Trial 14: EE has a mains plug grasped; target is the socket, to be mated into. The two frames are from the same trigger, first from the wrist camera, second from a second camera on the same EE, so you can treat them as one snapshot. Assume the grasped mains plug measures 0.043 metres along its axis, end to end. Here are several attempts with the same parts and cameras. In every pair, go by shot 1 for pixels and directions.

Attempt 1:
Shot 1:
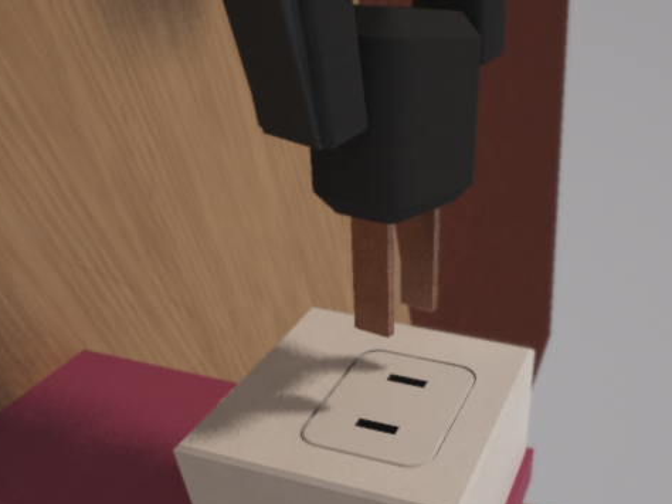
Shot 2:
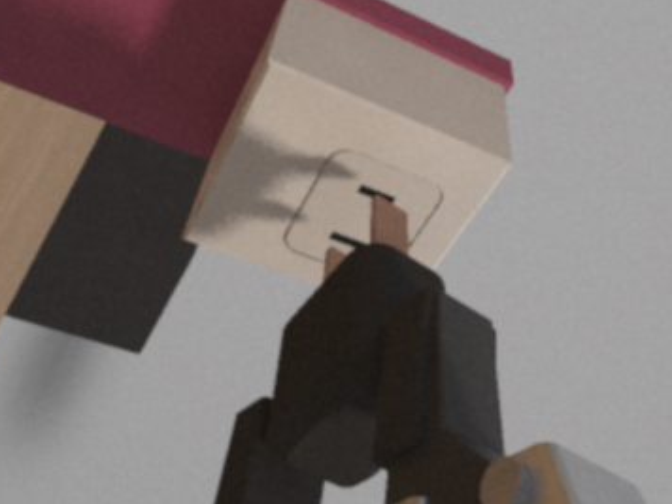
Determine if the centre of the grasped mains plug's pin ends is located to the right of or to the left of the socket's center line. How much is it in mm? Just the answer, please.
1.6 mm right
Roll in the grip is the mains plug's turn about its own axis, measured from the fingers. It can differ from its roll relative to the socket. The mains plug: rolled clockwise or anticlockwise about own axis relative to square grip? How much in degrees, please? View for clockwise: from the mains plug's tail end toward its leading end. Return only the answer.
4 deg anticlockwise
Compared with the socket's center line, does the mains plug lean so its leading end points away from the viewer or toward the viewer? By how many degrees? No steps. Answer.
8 deg toward
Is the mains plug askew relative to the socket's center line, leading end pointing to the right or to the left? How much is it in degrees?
3 deg left
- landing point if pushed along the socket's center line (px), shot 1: (400, 375)
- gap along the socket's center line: 11.2 mm

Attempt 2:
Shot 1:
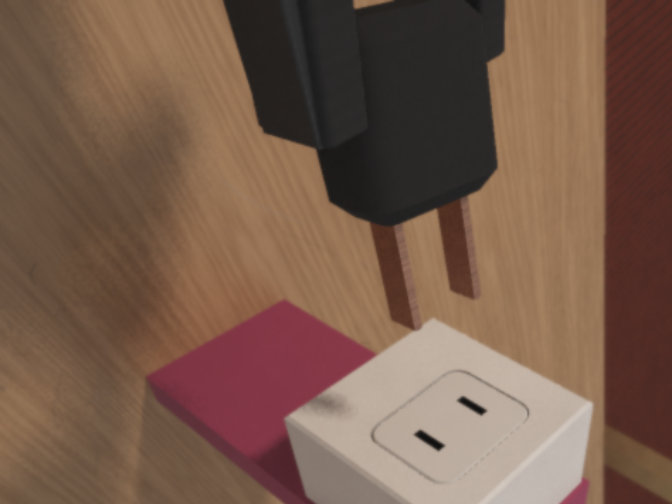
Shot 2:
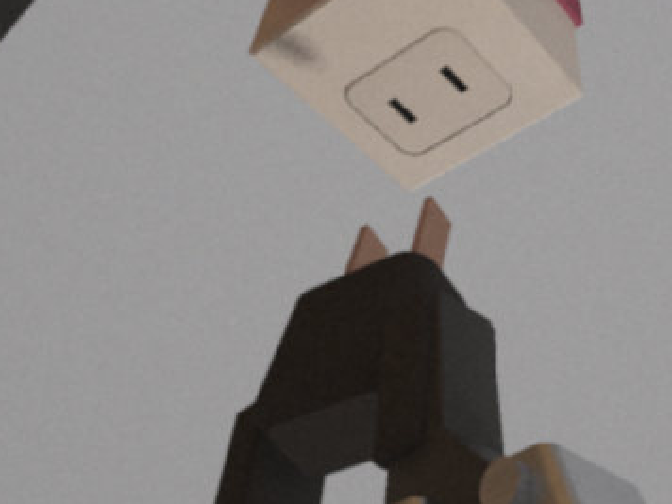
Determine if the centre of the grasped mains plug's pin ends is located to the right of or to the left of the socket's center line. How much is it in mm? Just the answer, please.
1.5 mm left
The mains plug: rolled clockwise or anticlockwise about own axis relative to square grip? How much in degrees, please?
14 deg clockwise
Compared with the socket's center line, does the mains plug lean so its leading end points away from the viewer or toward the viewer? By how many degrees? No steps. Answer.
10 deg toward
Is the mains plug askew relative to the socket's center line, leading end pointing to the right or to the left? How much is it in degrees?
6 deg right
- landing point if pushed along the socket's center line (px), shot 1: (444, 436)
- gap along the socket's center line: 30.1 mm

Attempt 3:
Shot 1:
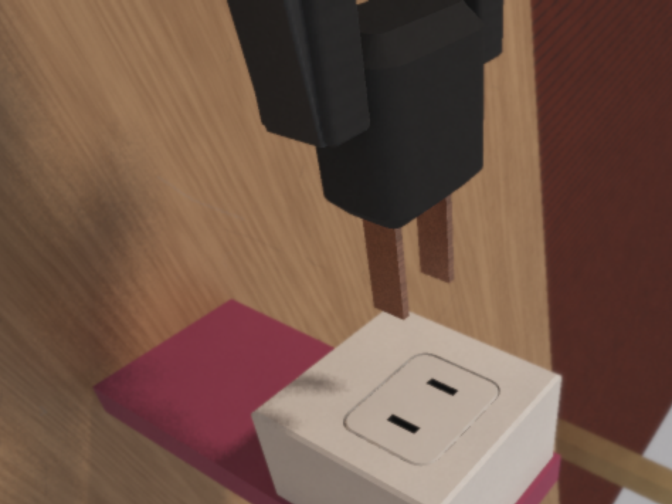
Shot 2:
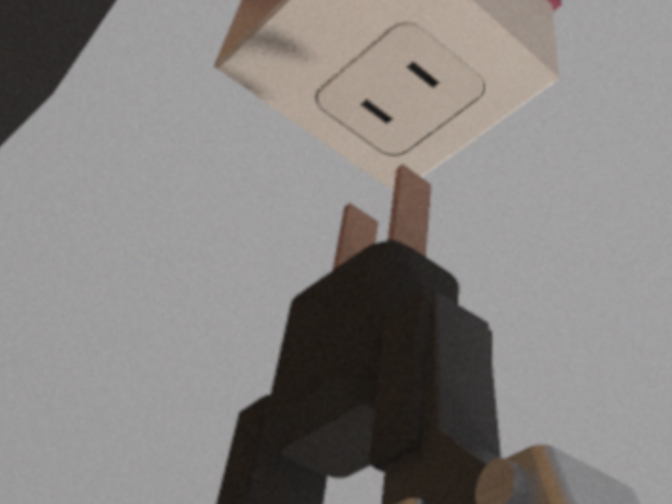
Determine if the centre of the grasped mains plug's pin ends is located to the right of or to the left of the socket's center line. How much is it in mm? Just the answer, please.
0.1 mm right
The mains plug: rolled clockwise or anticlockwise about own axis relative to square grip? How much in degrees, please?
2 deg clockwise
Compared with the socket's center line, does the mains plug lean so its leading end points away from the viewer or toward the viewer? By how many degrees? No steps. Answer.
0 deg
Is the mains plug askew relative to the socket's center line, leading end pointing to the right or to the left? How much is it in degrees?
0 deg
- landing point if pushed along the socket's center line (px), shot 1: (424, 405)
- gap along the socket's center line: 26.1 mm

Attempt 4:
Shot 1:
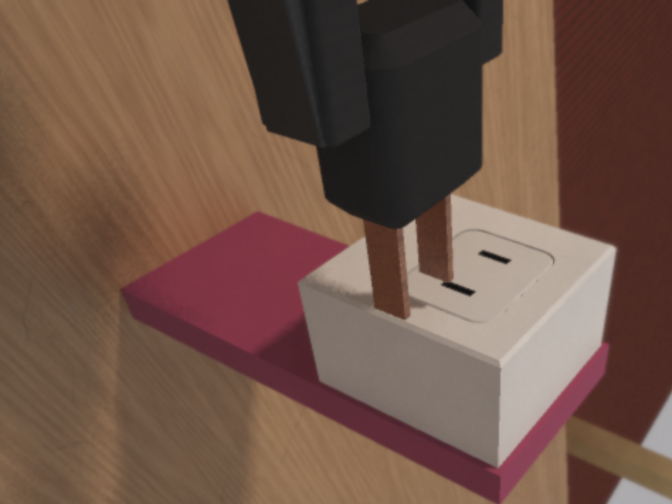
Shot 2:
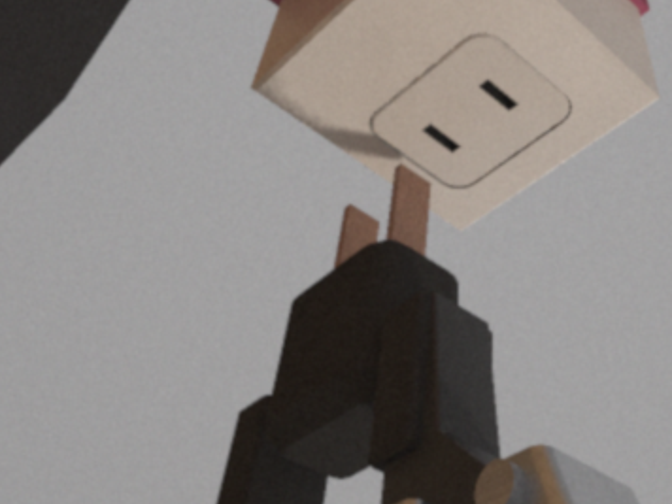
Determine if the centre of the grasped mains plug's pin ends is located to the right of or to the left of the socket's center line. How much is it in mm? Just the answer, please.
11.2 mm left
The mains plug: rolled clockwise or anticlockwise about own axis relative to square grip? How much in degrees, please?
0 deg
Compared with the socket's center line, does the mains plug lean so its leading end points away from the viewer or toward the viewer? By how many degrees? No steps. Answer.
0 deg
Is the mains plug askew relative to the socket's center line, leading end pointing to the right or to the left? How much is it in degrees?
0 deg
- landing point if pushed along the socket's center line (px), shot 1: (417, 318)
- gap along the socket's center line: 5.0 mm

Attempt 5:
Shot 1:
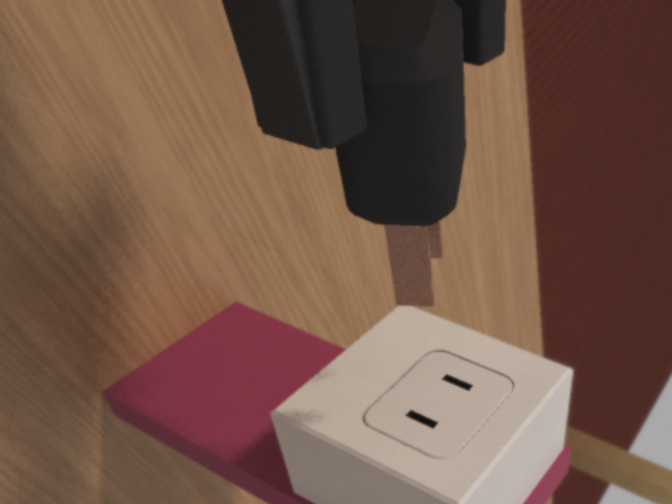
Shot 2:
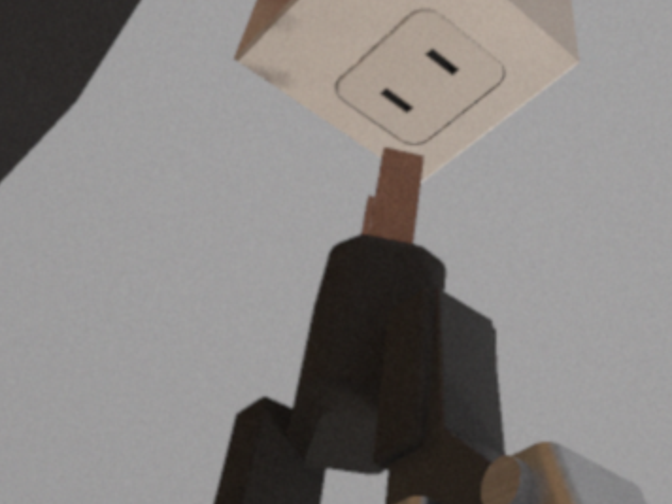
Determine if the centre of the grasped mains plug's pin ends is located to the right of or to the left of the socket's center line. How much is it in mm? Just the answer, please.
2.2 mm left
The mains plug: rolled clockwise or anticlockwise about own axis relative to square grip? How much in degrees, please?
28 deg anticlockwise
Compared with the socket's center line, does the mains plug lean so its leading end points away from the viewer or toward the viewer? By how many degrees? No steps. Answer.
7 deg away
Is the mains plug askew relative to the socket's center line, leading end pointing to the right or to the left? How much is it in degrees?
1 deg right
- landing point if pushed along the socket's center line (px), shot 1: (428, 395)
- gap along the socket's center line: 27.5 mm

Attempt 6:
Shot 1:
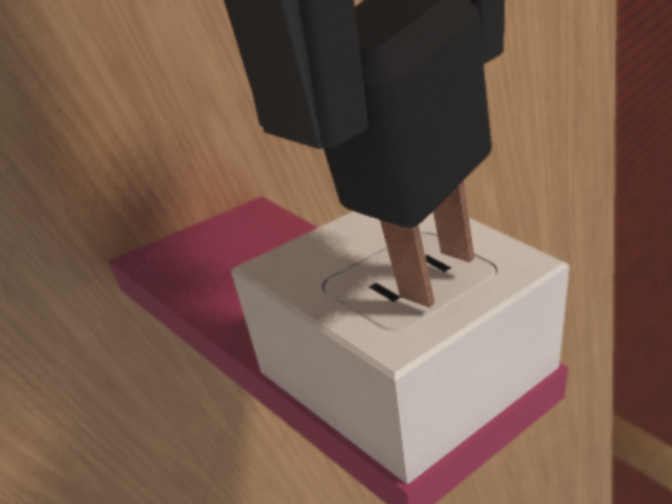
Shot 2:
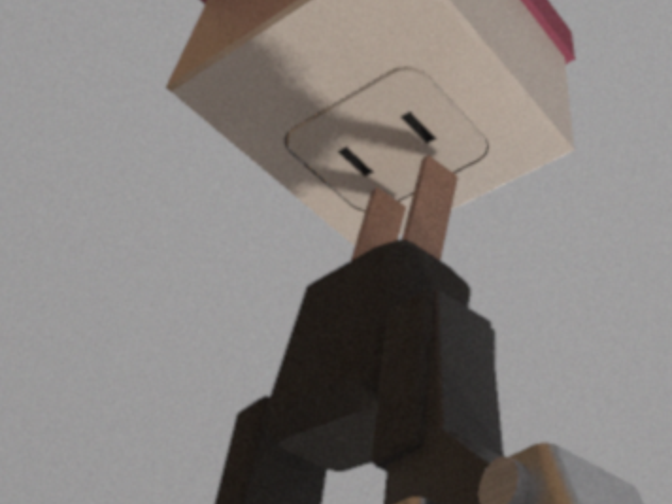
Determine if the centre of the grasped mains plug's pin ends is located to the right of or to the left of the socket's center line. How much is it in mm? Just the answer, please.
4.9 mm right
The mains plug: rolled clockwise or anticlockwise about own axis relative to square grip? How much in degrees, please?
0 deg
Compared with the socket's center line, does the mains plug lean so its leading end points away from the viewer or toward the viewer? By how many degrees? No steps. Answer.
6 deg away
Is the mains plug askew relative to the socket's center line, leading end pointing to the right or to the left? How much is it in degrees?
7 deg right
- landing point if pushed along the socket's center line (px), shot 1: (438, 291)
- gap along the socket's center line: 2.6 mm
